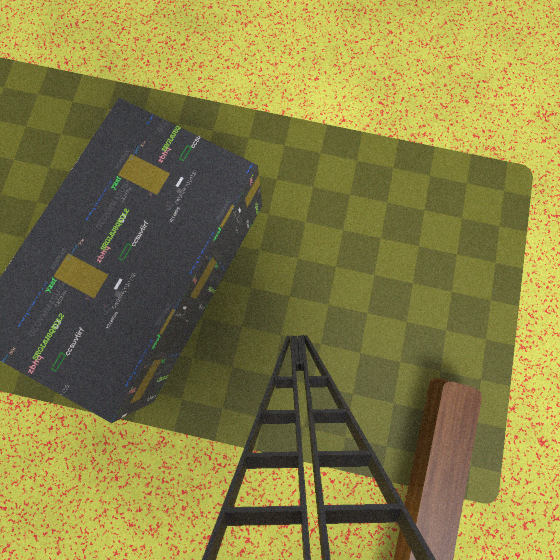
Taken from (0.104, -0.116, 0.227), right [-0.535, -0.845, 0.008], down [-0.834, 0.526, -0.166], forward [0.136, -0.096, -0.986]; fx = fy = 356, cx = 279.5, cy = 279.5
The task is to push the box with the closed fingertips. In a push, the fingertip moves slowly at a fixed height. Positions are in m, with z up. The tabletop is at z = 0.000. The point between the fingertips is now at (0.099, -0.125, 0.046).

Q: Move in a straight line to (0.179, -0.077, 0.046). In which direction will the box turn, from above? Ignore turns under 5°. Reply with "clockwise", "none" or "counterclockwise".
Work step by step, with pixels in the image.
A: The push goes from (297, 338) to (135, 256).
In the image, it goes mostly left.
The center of mass is at (137, 260). Projected to the push's height, it's at (124, 253).
The push's line passes through the center of mass.
Pushing left, through the center of mass, slides it with almost no turn.
Answer: none

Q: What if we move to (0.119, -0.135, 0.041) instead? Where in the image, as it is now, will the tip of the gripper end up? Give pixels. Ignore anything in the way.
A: (291, 296)

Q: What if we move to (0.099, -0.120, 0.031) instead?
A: (286, 344)

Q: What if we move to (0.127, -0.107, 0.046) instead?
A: (236, 310)

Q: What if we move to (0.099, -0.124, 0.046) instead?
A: (294, 340)
